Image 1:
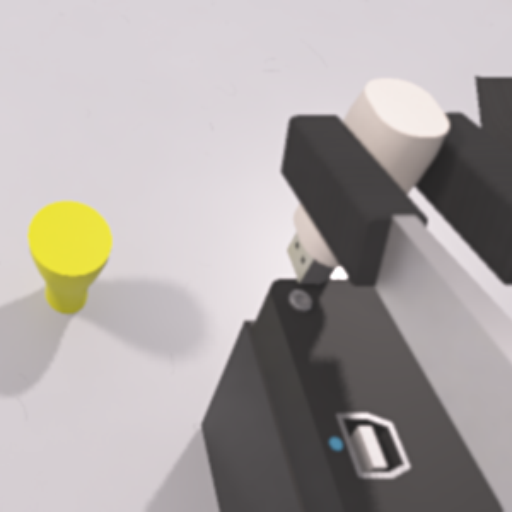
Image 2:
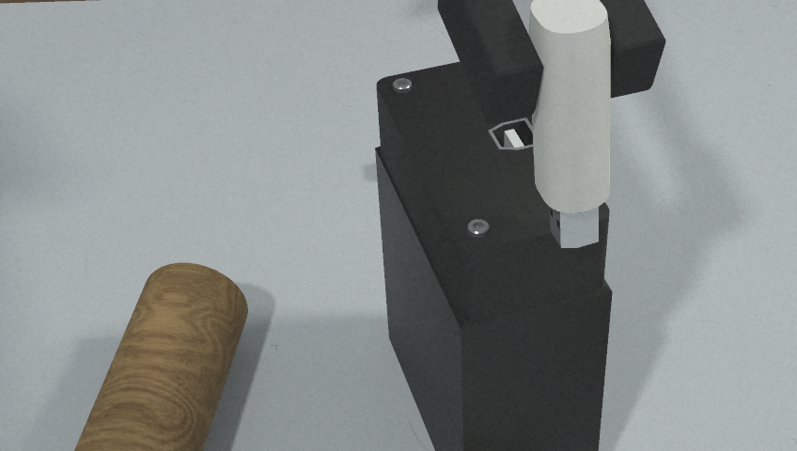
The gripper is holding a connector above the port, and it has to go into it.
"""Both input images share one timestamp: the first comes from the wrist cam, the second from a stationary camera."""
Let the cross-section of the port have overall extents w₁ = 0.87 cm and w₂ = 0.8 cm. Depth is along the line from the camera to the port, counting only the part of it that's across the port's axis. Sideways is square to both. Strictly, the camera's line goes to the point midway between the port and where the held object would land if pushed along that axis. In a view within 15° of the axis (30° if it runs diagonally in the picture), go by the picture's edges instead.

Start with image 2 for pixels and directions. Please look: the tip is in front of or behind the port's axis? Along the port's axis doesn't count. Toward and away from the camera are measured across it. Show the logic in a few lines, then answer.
Image 2: tip at x=572, y=234, port at x=514, y=135
Image 1: tip at x=308, y=267, port at x=373, y=444
Let g be the gap along the axis, d the offset away from image 2's camera, and s the offset to the right in image 2
s ≈ 12.7 mm
In image 2 it looks -19.3 mm out along the axis: 0.8 g + 0.6 d - 0.02 s = -19.3
In image 1 it looks 18.1 mm out along the axis: 0.49 g - 0.74 d - 0.46 s = 18.1
Solving: g = 0.3 mm, d = -32.2 mm
Final answer: in front
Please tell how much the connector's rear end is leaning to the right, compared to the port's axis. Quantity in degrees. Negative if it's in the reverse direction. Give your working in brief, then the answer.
Tip at x=572, y=234
50 mm back along its center line: x=568, y=19
If it were straight, that would be at x=585, y=14
The difference has a component of 16.9 px to the left
At about 5.94 px/mm, that's 16.9 / 5.94 = 2.8 mm
Its rear end leans asin(2.8 / 50) = 3° that way, so its tip points to the right
Final answer: -3
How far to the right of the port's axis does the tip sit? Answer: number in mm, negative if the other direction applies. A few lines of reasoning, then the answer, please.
Tip at x=572, y=234, port at x=514, y=135
Gap along the axis ≈ 0.4 mm
Pushed straight in, it lands at x=572, y=236
Its miss has a component of 62.0 px to the right
Scale that way ≈ 4.89 px/mm
Offset = 62.0 / 4.89 = 12.7 mm
Final answer: 12.7
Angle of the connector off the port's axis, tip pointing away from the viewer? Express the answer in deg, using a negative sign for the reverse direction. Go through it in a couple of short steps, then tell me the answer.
If it were straight, the connector would be seen about 49° from end-on
It's seen about 47° from end-on
Its rear end leans 49 - 47 = 2° toward the viewer, so its tip points away from the viewer
Final answer: 2
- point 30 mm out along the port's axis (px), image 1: x=437, y=373
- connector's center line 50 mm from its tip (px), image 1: x=401, y=113
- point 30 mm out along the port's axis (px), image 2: x=516, y=15
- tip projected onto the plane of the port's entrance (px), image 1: x=308, y=268
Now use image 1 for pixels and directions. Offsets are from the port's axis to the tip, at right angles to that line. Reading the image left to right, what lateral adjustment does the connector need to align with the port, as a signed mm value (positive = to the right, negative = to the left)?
+24.3 mm
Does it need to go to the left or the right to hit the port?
right
